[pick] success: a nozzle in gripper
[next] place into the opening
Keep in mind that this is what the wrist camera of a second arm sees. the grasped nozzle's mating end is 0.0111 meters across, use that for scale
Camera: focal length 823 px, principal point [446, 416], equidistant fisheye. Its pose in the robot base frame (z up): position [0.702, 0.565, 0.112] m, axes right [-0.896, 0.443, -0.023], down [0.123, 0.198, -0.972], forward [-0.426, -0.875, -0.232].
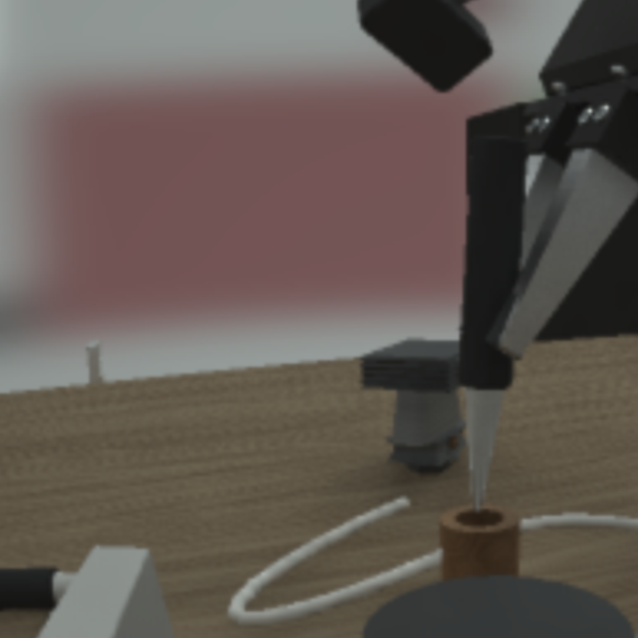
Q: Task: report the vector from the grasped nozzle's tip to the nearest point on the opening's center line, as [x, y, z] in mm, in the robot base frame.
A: [-0.6, 0.7, 0.0]

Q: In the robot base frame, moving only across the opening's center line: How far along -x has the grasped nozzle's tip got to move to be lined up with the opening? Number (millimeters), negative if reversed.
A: 1

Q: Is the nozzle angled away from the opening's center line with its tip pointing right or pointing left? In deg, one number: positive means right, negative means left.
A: -4

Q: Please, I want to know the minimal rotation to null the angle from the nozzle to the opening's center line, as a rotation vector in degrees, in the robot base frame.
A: [2, 4, 0]

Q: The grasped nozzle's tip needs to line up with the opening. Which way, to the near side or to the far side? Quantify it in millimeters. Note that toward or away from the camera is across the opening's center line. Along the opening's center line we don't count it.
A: Hard to tell from this view: probably between 3 mm to the near side and 8 mm to the far side. I'd look again from closer, or from another side.

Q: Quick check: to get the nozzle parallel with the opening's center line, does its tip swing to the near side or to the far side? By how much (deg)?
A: 0°
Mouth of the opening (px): [479, 517]
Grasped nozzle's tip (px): [476, 509]
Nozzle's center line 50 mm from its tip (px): [488, 332]
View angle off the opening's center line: 69°
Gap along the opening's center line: 2 mm
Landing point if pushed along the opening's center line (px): [476, 517]
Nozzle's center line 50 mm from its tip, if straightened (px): [474, 332]
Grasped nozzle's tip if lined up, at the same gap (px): [479, 510]
